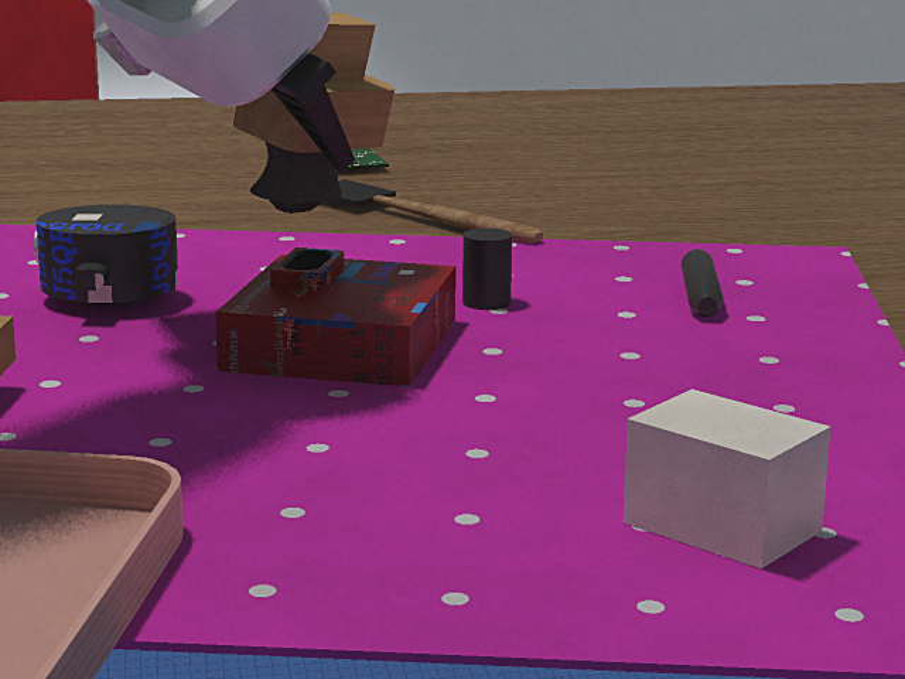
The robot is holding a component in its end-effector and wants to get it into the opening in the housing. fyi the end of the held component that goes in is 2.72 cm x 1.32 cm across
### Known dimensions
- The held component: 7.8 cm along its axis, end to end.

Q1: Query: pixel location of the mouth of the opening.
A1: (307, 259)
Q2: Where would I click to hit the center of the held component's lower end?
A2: (293, 208)
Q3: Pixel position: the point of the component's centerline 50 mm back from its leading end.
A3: (319, 87)
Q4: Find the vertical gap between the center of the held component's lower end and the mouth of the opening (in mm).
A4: 18.2 mm
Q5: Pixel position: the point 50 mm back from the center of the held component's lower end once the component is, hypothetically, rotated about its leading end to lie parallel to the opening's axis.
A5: (290, 83)
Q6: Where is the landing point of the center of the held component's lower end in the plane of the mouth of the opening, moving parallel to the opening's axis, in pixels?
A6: (294, 253)
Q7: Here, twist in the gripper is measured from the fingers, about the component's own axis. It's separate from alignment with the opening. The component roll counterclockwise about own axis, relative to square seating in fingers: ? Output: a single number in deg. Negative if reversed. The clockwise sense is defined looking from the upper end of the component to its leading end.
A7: 17
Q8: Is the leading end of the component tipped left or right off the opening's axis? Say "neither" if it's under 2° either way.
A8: left
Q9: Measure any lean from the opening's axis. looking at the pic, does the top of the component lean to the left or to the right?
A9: right
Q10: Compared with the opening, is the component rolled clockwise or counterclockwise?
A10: clockwise
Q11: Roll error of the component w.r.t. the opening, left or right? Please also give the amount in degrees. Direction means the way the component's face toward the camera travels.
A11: left, 26°
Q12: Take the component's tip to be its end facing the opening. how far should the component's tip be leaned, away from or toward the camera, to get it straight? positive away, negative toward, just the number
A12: -3°
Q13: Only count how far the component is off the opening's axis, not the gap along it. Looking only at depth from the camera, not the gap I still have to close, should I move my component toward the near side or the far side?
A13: Toward the near side.
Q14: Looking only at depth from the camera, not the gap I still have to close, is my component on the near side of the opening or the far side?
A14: It's on the far side.
